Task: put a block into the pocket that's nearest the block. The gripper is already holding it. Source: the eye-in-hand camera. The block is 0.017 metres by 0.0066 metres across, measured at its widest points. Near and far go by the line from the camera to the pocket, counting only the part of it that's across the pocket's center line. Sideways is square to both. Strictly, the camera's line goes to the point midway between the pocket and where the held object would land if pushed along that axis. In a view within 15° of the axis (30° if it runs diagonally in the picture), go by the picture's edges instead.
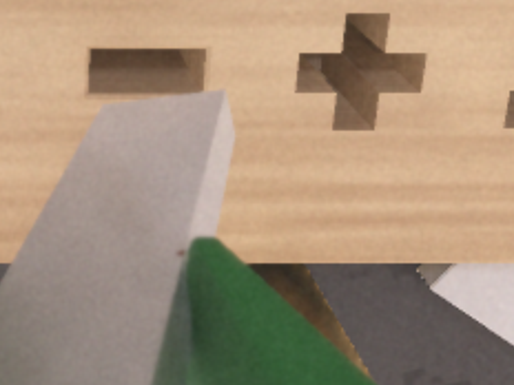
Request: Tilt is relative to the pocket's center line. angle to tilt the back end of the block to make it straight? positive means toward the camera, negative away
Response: -10.3°

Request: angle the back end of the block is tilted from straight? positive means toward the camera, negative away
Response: +10.3°

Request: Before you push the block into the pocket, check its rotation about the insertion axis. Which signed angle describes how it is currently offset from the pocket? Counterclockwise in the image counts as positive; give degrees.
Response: +15.2°

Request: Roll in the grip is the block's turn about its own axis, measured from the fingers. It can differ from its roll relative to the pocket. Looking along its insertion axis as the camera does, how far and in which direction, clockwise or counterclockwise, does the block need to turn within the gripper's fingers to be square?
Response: It needs to turn 14.8° clockwise in the fingers.

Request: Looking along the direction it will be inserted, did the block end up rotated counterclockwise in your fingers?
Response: Yes

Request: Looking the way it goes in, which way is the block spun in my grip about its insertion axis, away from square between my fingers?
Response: Counterclockwise

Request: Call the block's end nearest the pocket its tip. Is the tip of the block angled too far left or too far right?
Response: Too far right
